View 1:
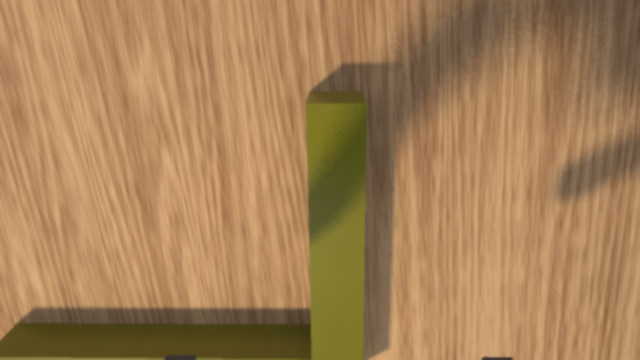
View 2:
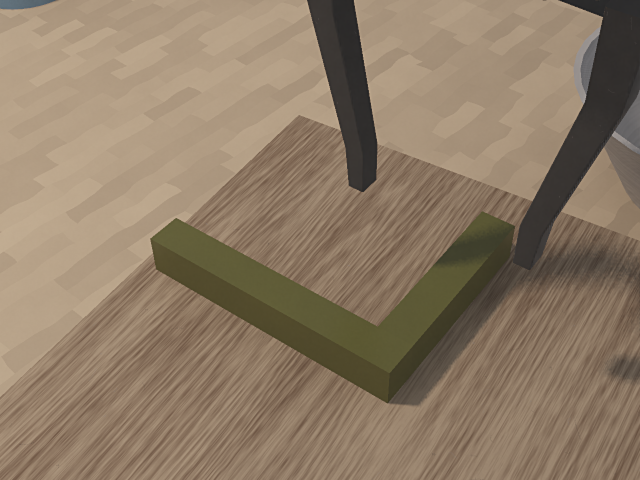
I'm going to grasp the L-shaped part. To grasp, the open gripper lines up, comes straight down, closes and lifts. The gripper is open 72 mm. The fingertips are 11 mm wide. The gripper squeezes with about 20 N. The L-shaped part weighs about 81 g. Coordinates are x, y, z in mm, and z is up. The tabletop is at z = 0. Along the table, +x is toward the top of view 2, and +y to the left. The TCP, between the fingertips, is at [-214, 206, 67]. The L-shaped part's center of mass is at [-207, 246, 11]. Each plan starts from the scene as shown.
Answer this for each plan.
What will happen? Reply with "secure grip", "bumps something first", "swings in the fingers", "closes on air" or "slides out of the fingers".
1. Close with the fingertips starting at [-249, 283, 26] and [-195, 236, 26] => closes on air
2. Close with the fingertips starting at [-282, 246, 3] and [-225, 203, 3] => bumps something first
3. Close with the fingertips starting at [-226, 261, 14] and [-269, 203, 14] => bumps something first
